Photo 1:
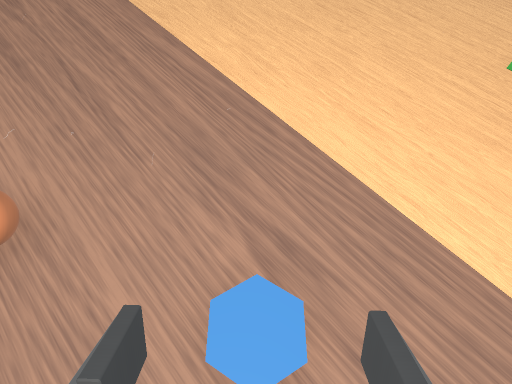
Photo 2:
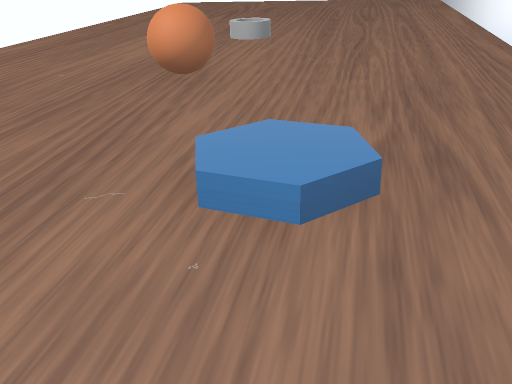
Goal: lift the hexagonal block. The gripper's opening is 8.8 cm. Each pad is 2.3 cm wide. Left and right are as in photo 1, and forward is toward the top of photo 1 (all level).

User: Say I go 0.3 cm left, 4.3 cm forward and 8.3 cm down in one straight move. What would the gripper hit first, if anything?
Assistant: Nothing
